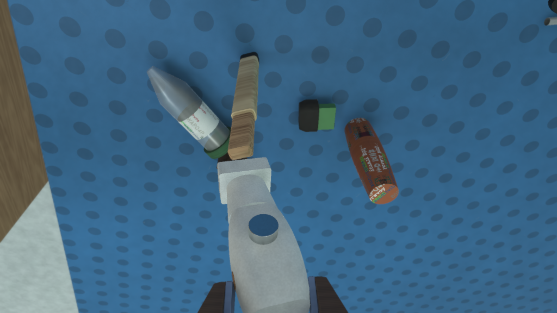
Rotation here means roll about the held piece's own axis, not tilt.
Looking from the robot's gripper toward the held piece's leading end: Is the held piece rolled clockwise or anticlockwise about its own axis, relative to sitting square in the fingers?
clockwise
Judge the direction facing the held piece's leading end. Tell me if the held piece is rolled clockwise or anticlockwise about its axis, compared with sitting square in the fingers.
anticlockwise
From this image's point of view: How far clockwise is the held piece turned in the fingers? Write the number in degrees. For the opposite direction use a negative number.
+5
